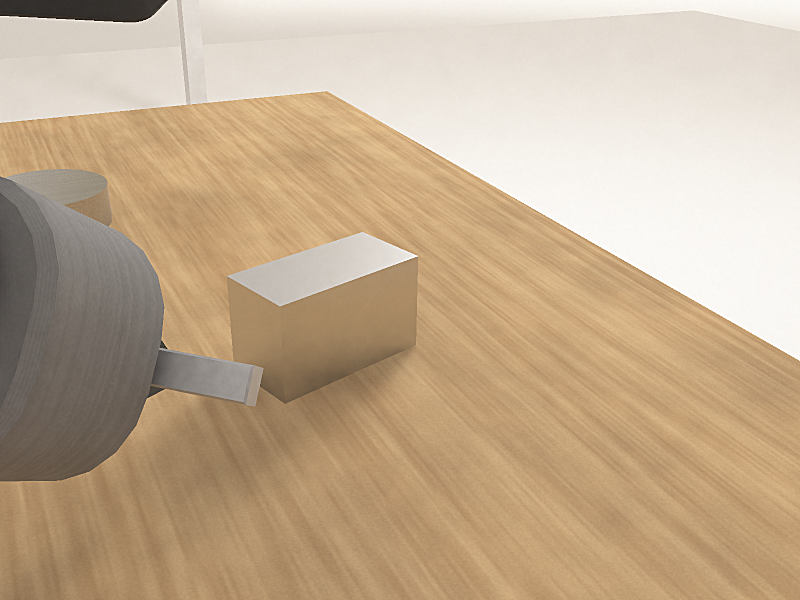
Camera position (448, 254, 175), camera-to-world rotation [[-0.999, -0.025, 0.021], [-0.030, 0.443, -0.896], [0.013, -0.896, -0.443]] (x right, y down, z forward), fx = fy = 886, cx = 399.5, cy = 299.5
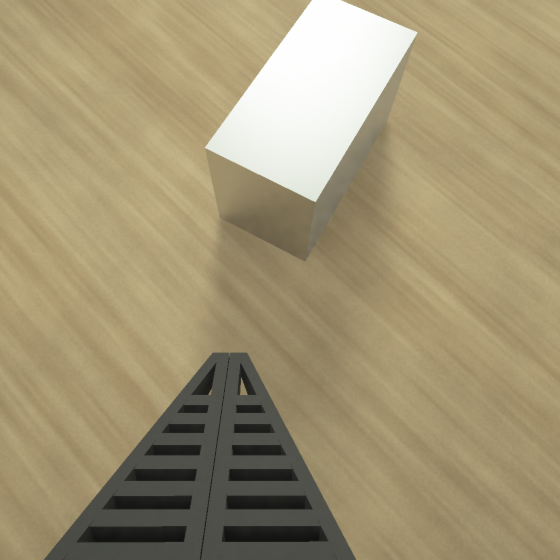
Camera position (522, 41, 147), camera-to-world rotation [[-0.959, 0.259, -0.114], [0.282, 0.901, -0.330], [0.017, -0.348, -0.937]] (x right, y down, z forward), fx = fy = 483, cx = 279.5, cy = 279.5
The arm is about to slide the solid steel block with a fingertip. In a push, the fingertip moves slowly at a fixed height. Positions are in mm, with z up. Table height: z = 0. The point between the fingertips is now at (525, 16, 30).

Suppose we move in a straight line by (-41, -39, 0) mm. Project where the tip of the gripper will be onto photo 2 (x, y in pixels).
(338, 185)

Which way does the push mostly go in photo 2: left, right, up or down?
up

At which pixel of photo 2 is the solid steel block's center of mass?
(311, 131)

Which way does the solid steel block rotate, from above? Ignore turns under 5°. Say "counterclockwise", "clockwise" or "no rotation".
counterclockwise

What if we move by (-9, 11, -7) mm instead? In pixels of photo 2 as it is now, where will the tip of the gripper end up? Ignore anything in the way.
(279, 397)

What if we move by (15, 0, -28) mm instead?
(187, 391)

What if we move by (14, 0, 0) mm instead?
(174, 374)

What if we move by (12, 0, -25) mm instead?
(195, 387)
